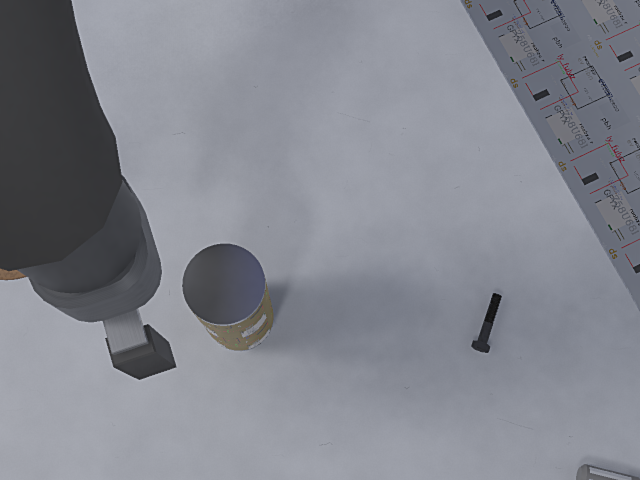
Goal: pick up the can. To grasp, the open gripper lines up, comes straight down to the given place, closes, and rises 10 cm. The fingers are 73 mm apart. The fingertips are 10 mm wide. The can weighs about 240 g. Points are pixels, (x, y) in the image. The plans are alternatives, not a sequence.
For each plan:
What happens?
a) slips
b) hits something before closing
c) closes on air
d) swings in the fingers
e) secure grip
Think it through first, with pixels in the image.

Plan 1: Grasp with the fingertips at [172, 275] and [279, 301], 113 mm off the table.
Way in: clear.
The fingers overlap it by 21 mm from their tips.
Width at the pads: 52 mm
Once gripped, the pads press on it head-on.
Weight: about 240 g
Center of mass: [232, 302], 2 mm horizontally from the middle of where it's gripped
The pads can hold that.
Answer: e

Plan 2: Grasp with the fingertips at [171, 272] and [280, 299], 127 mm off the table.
Way in: clear.
The fingers overlap it by 7 mm from their tips.
Width at the pads: 52 mm
Once gripped, the pads press on it head-on.
Weight: about 240 g
Center of mass: [232, 302], 1 mm horizontally from the middle of where it's gripped
The pads can hold that.
Answer: e

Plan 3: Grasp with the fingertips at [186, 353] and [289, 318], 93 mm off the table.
Way in: clear.
The fingers overlap it by 41 mm from their tips.
They meet a corner or a slope.
That's too steep for friction to hold.
Answer: a

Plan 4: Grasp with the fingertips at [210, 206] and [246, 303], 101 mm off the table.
Way in: a finger hits the can at [251, 293].
Answer: b

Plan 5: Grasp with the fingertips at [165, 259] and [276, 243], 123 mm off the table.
Way in: clear.
The fingers overlap it by 11 mm from their tips.
They meet a corner or a slope.
That's too steep for friction to hold.
Answer: a
